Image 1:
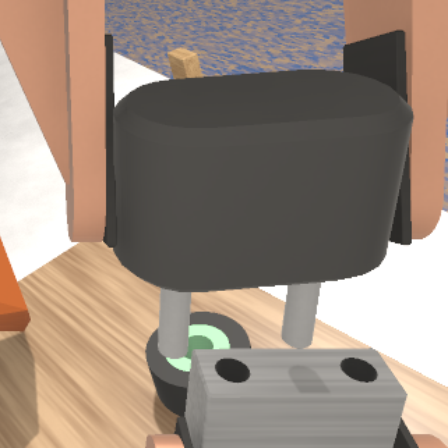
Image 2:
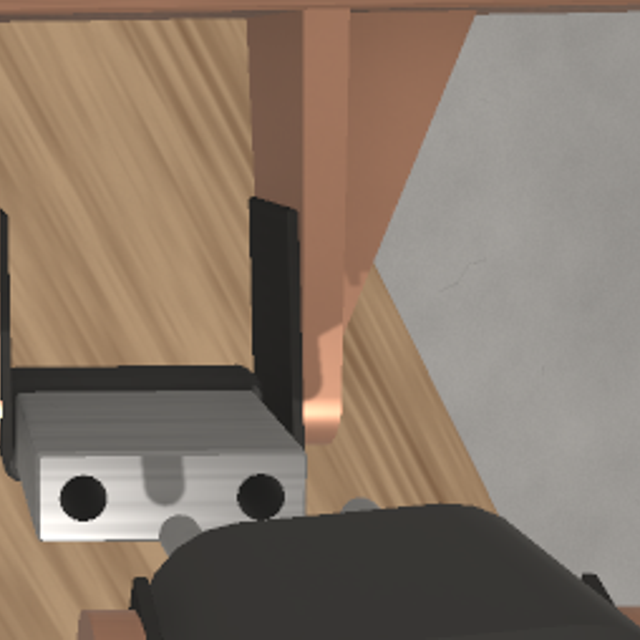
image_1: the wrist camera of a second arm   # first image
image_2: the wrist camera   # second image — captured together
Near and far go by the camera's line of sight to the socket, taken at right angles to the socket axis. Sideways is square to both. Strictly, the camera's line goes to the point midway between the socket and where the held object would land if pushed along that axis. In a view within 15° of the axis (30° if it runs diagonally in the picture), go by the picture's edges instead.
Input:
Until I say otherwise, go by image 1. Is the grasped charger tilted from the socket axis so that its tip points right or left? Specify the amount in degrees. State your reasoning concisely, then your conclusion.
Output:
Tip at [234, 345]
30 mm back along its center line: [251, 172]
If it were straight, that would be at [259, 170]
The difference has a component of 7.3 px left
At about 7.94 px/mm, that's 7.3 / 7.94 = 0.9 mm
Its tail end leans asin(0.9 / 30) = 2° that way, so its tip points right
Answer: 2° right
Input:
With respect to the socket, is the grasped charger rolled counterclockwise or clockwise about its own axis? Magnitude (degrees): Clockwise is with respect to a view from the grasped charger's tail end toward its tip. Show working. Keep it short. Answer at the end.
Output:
Across its tip, its midline runs from [158, 352] to [309, 339]
Matched to the socket, that would run from [157, 348] to [311, 343]
So it's rolled about 4° counterclockwise
Answer: 4° counterclockwise
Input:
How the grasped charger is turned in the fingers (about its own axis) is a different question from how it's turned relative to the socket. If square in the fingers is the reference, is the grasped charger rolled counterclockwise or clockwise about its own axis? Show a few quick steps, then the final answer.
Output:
Across its tip, its midline runs from [158, 352] to [309, 339]
Square in the fingers, that would run from [157, 348] to [311, 343]
So it's rolled about 4° counterclockwise
Answer: counterclockwise
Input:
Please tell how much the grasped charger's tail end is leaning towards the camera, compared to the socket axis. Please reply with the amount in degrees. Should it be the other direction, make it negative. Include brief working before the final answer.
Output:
If it were straight, the grasped charger would be seen about 50° from end-on
It's seen about 49° from end-on
Its tail end leans 50 - 49 = 1° closer to the camera, so its tip points farther from the camera
Answer: 1
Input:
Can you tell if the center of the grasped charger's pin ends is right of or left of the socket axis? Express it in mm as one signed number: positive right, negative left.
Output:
-8.9
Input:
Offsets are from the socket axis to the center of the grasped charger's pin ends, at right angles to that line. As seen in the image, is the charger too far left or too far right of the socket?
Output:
Too far left
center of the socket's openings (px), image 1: [295, 369]
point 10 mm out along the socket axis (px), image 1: [305, 316]
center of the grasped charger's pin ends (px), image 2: [268, 524]
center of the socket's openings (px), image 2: [172, 497]
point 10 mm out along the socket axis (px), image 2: [196, 542]
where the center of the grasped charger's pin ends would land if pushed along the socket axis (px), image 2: [257, 509]
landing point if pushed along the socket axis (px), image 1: [231, 363]
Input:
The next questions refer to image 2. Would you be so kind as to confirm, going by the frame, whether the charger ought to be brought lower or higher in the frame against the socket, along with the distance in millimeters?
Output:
Higher, 1.2 mm
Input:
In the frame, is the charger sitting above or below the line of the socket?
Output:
Below
